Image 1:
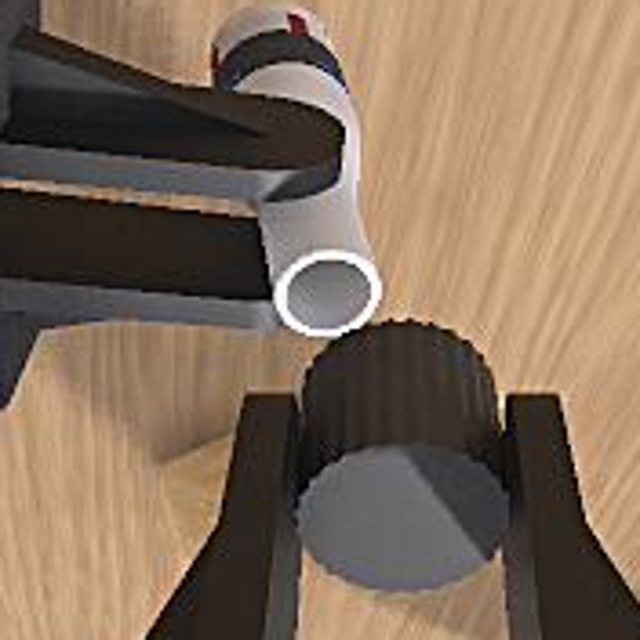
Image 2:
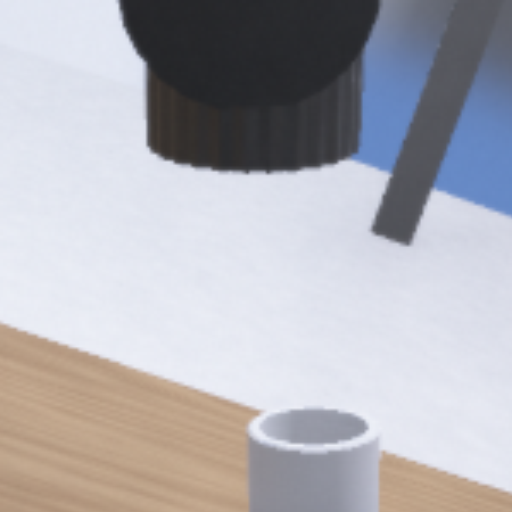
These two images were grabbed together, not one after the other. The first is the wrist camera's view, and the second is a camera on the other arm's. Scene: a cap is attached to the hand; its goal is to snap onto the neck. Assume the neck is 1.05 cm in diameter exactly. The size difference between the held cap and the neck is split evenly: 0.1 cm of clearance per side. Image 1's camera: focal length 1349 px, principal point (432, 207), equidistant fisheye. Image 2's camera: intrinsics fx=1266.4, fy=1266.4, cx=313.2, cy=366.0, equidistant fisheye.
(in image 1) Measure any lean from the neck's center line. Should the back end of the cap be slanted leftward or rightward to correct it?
It should be slanted rightward.
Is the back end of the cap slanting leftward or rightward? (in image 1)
It slants leftward.
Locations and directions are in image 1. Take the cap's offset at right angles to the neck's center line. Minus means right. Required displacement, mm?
4 mm
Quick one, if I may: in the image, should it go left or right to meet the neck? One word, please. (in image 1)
left
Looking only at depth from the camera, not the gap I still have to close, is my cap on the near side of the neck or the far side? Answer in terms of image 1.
It's on the near side.
